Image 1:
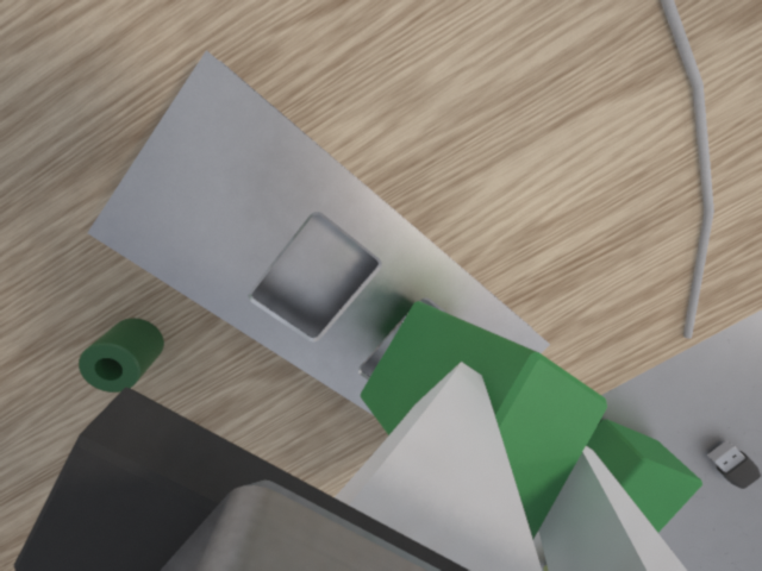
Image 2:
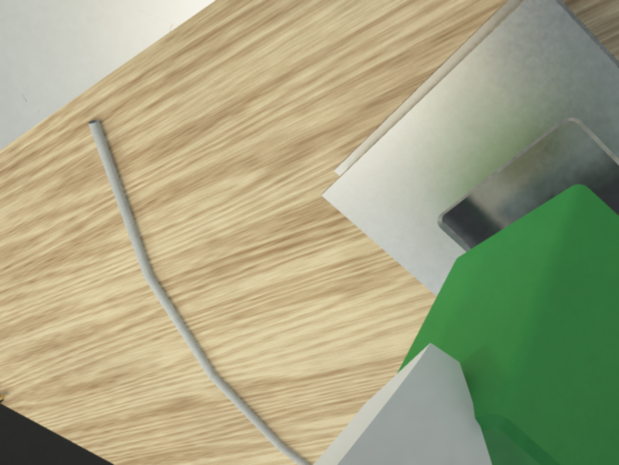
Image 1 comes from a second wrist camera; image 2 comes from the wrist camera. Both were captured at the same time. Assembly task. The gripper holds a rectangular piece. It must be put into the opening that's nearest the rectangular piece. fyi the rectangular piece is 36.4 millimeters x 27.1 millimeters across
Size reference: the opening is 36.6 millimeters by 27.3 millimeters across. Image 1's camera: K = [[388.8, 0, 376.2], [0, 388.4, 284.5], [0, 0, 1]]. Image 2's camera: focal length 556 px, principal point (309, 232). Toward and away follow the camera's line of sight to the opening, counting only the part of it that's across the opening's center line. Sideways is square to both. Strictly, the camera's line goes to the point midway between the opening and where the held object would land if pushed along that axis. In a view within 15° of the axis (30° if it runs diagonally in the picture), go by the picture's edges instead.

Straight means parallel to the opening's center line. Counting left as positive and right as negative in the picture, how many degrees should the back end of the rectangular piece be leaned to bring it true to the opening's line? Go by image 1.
17°

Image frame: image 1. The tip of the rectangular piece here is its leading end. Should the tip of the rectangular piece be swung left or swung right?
It should be swung right.

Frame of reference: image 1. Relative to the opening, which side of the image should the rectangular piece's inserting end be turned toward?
Right

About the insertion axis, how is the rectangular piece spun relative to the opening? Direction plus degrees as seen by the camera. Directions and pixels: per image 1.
CCW 4°

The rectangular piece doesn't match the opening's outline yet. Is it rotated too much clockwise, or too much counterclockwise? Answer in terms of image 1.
It's rotated too much counterclockwise.

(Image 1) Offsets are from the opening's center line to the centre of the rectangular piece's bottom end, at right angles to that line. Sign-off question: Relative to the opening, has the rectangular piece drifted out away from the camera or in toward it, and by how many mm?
In toward the camera, 5.3 mm

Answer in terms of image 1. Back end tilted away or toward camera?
toward

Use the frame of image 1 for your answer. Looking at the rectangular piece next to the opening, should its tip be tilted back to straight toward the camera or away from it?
Its tip should be tilted back toward the camera.

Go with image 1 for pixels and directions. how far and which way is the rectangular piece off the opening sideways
1.5 mm left

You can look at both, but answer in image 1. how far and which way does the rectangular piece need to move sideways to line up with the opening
1.5 mm right

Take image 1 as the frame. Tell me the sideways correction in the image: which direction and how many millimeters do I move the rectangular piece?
Right, 1.5 mm
